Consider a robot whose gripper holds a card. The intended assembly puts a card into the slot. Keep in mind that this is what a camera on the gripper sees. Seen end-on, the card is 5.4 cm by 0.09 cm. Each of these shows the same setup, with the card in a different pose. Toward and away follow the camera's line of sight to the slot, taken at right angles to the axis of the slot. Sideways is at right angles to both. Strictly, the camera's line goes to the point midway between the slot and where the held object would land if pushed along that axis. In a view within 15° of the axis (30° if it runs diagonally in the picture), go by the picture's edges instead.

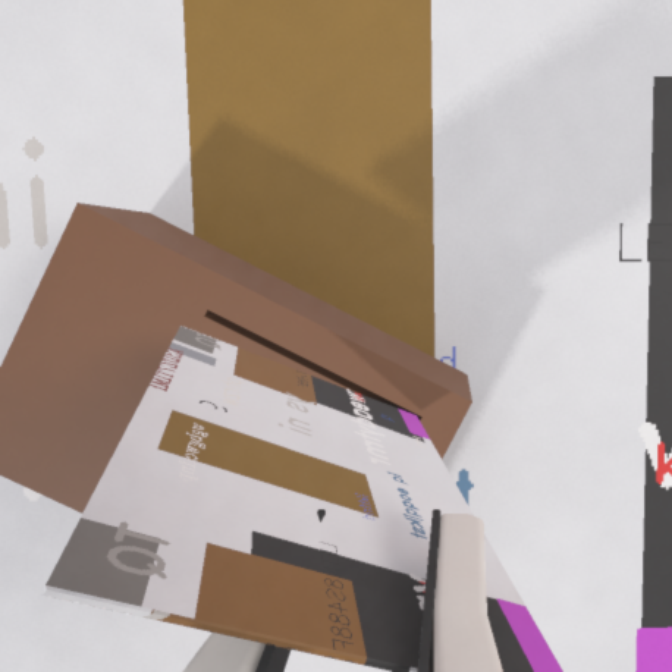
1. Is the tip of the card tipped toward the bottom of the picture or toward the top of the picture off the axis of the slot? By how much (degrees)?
7.9° up

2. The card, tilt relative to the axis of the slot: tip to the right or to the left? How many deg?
14.6° left

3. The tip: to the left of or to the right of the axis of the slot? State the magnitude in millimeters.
0.0 mm

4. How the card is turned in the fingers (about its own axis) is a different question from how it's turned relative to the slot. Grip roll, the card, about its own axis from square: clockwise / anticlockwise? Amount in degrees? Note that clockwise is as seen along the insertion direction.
27.6° clockwise
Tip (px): (305, 375)
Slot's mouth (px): (314, 367)
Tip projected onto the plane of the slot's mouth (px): (314, 367)
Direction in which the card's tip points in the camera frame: [-0.29, -0.23, 0.93]

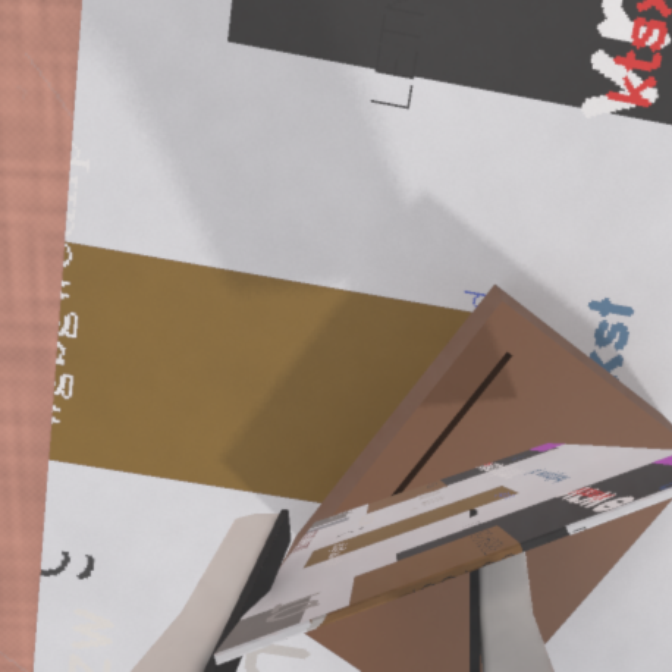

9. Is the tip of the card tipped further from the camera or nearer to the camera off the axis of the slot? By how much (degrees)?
20.2° further

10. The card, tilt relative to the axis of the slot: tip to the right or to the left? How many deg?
5.0° left

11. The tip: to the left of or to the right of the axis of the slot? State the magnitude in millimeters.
0.2 mm left

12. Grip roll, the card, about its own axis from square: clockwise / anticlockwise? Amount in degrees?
17.8° anticlockwise
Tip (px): (435, 483)
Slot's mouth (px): (440, 439)
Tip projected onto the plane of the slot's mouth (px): (438, 455)
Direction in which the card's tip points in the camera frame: [-0.13, 0.17, 0.98]

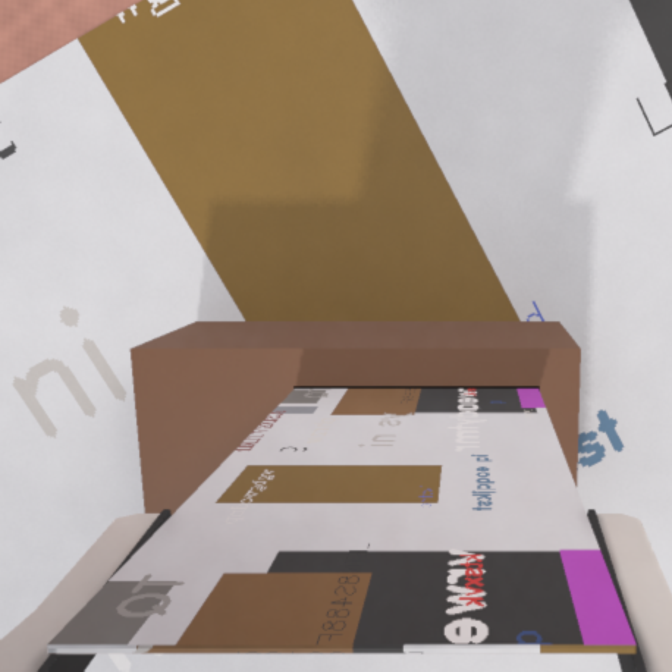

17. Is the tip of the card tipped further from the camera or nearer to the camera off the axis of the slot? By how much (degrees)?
0.0°

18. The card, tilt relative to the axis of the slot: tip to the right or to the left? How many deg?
0.0°

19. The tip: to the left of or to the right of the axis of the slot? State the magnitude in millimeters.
0.0 mm

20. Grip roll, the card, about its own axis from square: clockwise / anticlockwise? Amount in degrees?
0.0°
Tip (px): (416, 390)
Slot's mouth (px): (416, 389)
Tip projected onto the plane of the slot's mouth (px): (416, 389)
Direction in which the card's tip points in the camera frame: [0.00, -0.17, 0.99]

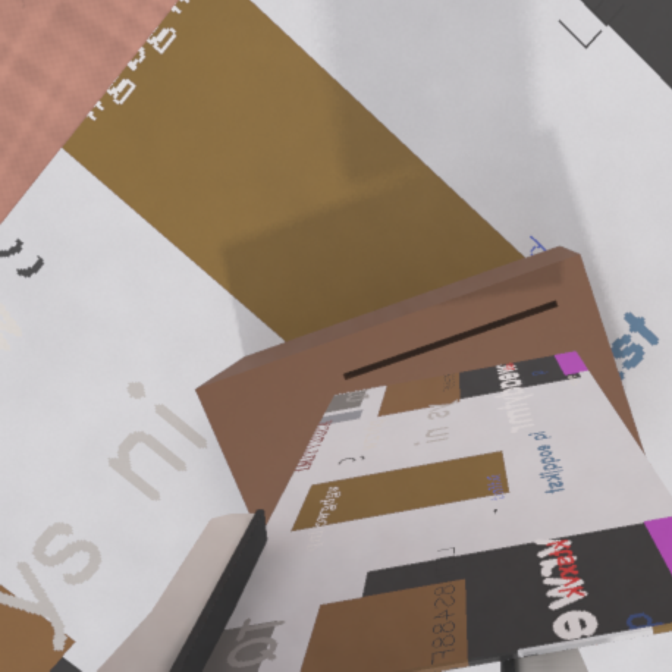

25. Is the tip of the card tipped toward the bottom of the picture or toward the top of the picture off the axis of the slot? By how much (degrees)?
3.5° up

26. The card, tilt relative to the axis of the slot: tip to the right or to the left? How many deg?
1.4° left

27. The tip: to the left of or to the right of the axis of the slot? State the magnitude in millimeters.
1.6 mm right

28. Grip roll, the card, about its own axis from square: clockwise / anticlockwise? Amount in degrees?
10.4° anticlockwise
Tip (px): (454, 374)
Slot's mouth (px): (449, 340)
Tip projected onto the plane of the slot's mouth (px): (456, 359)
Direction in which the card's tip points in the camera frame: [-0.02, -0.23, 0.97]

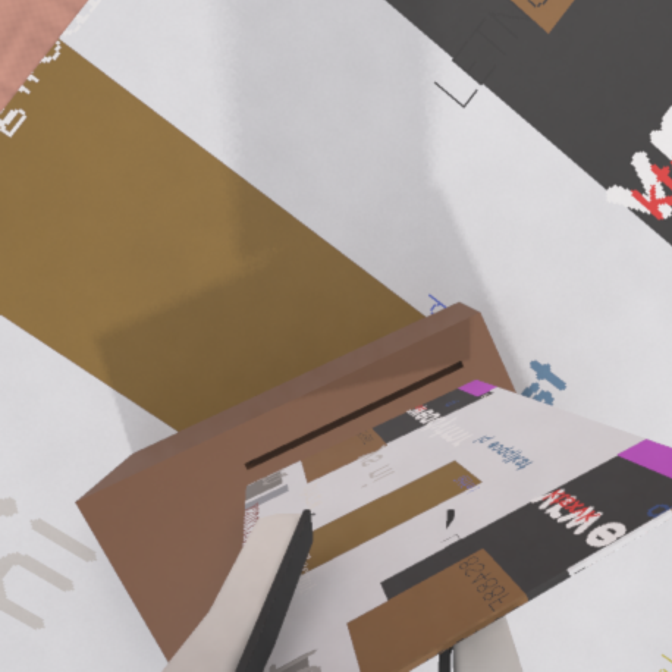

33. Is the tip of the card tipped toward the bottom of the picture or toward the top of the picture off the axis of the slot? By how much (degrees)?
4.1° down

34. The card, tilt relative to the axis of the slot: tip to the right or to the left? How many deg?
9.2° left

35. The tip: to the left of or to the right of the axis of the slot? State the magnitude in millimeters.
2.7 mm right

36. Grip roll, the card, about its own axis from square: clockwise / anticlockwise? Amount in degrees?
21.9° anticlockwise
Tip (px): (367, 431)
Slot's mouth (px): (356, 414)
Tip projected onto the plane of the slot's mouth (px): (367, 420)
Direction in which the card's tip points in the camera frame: [-0.31, -0.02, 0.95]

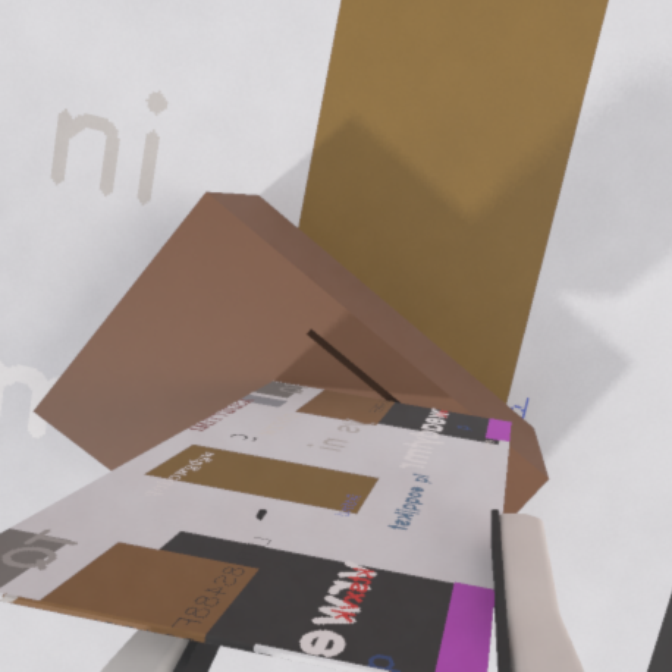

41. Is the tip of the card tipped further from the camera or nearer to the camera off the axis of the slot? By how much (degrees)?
0.7° further

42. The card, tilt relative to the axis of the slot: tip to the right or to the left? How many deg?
5.7° right

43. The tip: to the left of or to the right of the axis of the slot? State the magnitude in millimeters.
3.1 mm left

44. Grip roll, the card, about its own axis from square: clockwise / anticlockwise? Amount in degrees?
8.6° clockwise
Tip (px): (390, 403)
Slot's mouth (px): (403, 409)
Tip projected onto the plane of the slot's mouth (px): (392, 399)
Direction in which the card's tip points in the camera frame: [0.09, -0.12, 0.99]

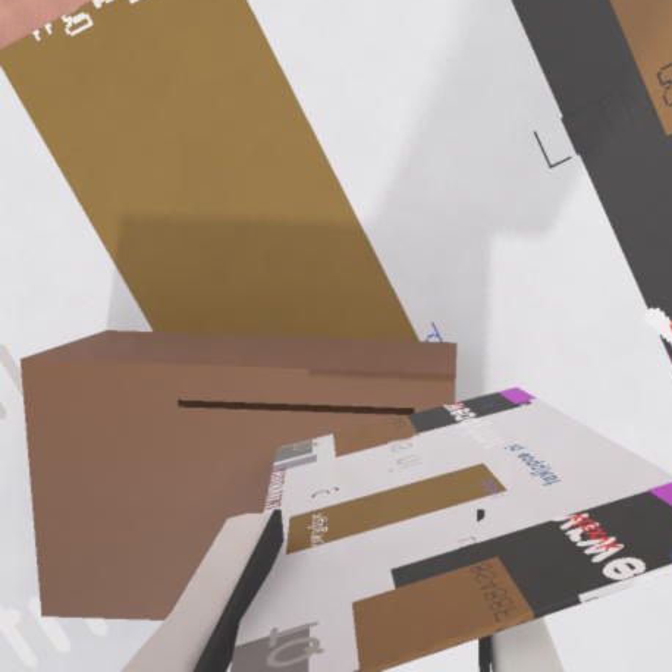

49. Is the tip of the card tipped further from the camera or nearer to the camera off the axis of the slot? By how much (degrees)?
11.7° further

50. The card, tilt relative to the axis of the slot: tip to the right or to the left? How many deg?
8.5° left

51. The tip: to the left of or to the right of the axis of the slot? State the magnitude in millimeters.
21.7 mm right

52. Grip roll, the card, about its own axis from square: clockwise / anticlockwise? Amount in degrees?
11.7° anticlockwise
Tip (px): (402, 418)
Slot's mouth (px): (296, 407)
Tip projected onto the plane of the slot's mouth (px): (405, 407)
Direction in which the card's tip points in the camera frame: [-0.23, -0.07, 0.97]
